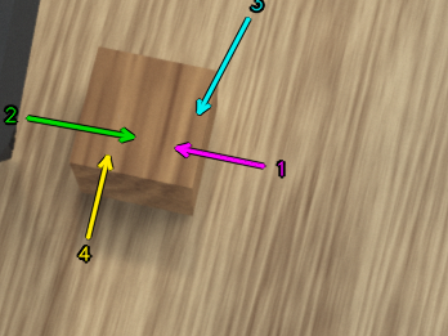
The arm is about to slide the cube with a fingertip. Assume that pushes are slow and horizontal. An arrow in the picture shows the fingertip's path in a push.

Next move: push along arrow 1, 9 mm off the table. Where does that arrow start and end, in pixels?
From [263, 166] to [177, 148]

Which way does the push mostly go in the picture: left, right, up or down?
left

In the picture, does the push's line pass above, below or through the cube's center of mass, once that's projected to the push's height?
Through it

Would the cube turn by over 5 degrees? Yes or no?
No
